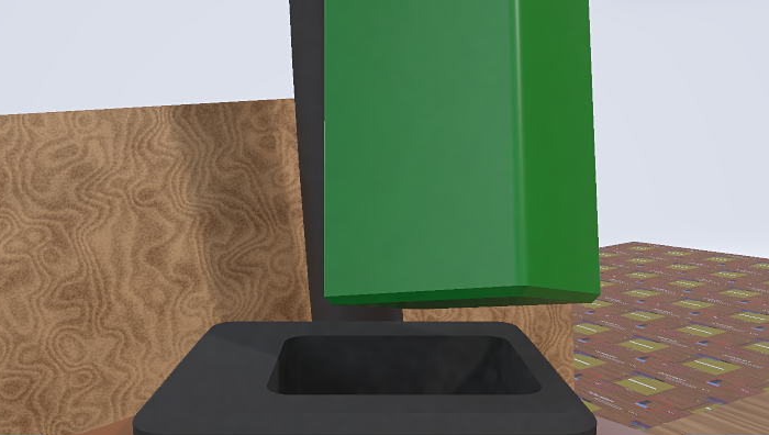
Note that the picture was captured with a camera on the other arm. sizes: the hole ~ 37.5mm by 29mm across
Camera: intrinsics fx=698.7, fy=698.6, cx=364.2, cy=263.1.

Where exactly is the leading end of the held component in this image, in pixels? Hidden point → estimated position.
[460, 304]
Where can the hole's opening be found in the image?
[400, 361]
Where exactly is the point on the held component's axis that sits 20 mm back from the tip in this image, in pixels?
[457, 169]
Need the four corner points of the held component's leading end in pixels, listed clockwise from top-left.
[330, 305], [520, 296], [593, 303], [418, 309]
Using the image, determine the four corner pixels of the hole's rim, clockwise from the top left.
[286, 335], [504, 335], [548, 394], [262, 394]
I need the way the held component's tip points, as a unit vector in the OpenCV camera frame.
[0.00, 0.99, -0.11]
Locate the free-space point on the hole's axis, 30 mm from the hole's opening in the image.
[401, 161]
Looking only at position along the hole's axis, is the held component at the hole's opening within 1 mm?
no
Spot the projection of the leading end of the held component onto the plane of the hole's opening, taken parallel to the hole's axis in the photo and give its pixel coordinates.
[458, 367]
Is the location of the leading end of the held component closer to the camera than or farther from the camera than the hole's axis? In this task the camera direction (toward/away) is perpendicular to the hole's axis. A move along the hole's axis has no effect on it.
closer
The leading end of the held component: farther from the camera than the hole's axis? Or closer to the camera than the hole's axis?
closer
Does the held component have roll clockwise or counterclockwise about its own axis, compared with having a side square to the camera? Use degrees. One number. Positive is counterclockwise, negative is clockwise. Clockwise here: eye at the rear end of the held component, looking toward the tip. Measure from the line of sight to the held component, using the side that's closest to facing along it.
-32
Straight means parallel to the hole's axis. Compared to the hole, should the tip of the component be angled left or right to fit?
Left.
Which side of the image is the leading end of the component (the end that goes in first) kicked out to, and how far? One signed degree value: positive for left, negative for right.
-2°
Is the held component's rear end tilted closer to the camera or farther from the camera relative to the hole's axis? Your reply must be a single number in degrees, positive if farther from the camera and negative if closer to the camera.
16
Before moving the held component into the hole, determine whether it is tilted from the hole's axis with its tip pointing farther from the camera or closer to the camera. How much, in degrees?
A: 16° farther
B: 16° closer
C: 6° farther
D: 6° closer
B
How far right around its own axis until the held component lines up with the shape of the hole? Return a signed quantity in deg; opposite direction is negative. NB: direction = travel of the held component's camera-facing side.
40
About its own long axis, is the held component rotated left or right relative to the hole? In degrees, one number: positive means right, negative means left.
-40
